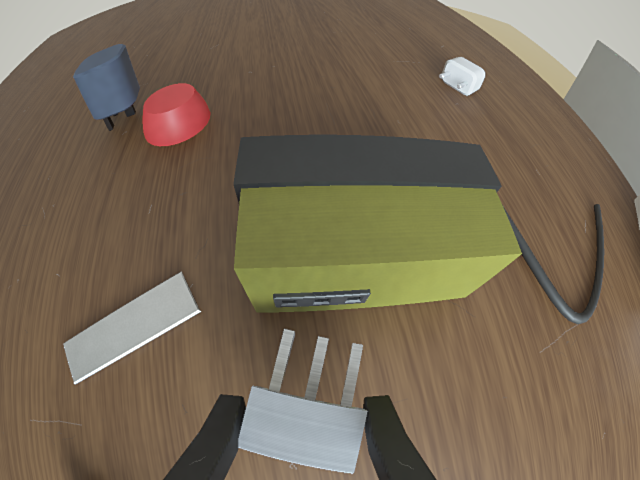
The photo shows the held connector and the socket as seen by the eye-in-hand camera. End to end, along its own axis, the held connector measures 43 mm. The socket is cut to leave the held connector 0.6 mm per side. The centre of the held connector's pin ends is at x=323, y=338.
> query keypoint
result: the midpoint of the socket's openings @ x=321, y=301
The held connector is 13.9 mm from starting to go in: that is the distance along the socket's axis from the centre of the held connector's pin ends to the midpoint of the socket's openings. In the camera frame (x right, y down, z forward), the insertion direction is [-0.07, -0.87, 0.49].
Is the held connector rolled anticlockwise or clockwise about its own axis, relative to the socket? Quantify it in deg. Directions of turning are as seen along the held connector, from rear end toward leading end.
3° anticlockwise
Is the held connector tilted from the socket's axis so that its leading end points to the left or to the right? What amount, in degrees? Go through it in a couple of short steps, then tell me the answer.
Leading end at x=323, y=338
30 mm back along its center line: x=304, y=422
If it were straight, that would be at x=329, y=423
The difference has a component of 25.2 px to the left
At about 3.06 px/mm, that's 25.2 / 3.06 = 8.2 mm
Its rear end leans asin(8.2 / 30) = 16° that way, so its leading end points to the right
=> 16° right
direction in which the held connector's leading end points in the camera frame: [0.21, -0.85, 0.49]
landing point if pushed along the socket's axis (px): x=320, y=301
